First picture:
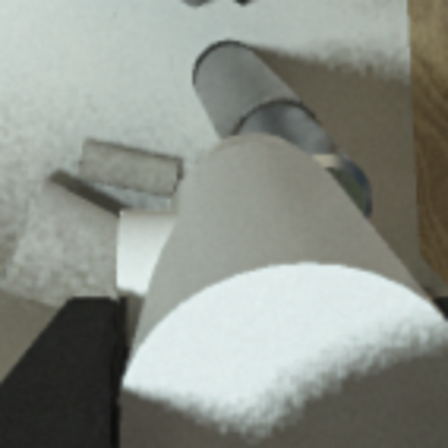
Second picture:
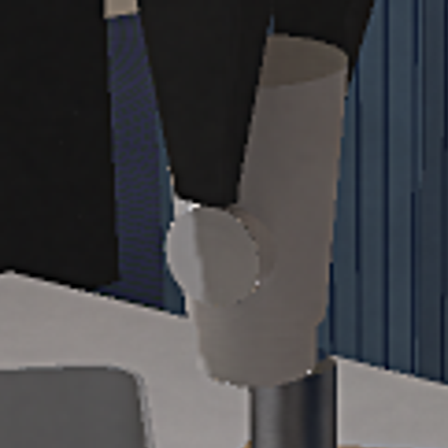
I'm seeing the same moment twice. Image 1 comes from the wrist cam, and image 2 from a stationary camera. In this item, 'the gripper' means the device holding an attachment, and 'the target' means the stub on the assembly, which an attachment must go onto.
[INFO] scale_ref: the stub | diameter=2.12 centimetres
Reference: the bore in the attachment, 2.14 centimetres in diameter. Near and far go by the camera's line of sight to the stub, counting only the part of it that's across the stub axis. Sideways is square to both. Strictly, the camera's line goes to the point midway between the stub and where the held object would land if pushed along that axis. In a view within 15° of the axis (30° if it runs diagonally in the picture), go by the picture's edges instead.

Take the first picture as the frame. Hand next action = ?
Swing the attachment's tail end 5 degrees right, pivoting on its leading end. Move the attachment 11.1 mm right and 9.7 mm away from the camera. Then push it straight on.
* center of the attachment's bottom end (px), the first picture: (250, 203)
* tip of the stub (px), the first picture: (322, 210)
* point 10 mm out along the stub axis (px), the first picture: (334, 227)
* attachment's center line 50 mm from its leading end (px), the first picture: (276, 333)
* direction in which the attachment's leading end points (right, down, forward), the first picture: [0.02, -0.47, 0.88]
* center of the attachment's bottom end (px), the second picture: (257, 364)
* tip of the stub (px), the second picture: (292, 355)
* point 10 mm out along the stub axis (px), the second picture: (291, 314)
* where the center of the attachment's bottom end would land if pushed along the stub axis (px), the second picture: (257, 371)
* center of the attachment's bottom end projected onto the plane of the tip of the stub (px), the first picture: (249, 200)
